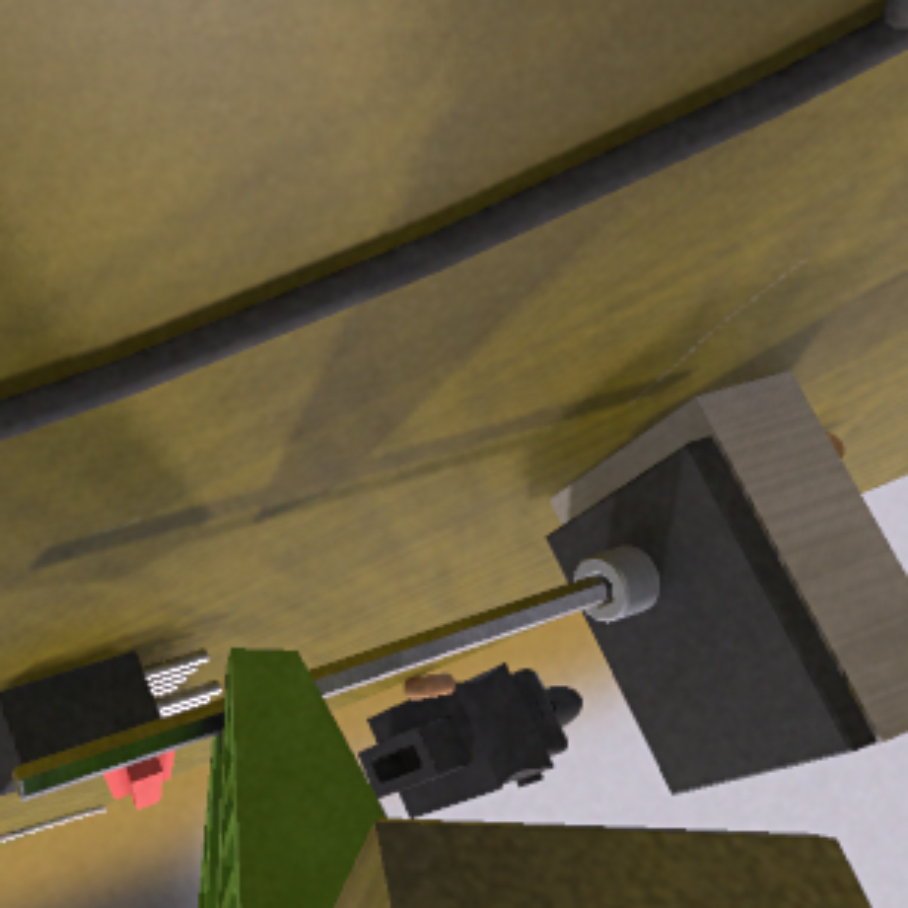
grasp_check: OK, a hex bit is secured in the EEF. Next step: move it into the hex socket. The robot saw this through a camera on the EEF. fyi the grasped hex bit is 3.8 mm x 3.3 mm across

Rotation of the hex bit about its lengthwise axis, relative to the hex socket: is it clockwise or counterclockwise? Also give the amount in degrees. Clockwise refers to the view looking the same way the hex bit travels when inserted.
Unclear from this view: somewhere between 14° clockwise and 19° counterclockwise. A closer look or another angle would help.
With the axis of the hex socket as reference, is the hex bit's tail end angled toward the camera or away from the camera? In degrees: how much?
1° away
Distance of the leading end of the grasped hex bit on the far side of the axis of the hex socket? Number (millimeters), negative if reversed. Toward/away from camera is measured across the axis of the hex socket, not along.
-8.2
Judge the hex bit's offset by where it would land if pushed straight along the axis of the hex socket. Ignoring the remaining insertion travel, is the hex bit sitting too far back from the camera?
No.
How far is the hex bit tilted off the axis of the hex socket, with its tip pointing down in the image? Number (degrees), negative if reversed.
0
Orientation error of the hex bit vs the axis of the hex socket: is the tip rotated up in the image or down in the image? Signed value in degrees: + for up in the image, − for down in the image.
0
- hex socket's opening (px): (598, 589)
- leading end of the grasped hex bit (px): (597, 589)
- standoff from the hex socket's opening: 7.7 mm
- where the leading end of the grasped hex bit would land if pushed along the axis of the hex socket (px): (645, 573)
